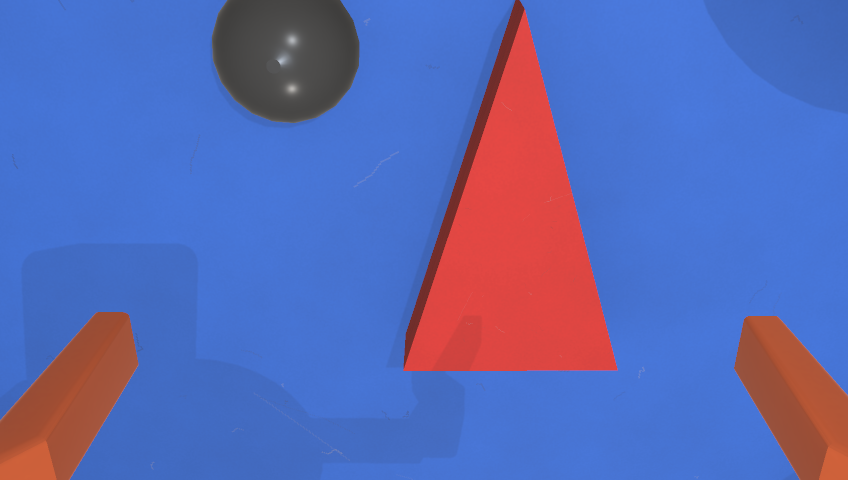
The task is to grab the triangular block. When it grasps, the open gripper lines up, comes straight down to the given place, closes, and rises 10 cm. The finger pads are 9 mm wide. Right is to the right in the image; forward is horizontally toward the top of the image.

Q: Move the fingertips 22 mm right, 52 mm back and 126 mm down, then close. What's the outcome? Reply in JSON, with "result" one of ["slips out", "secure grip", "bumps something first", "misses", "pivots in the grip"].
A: {"result": "secure grip"}

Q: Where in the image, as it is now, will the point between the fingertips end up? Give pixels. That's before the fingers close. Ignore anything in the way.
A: (506, 260)

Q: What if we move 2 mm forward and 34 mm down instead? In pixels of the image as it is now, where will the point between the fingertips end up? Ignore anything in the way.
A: (434, 229)

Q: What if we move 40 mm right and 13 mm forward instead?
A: (737, 262)
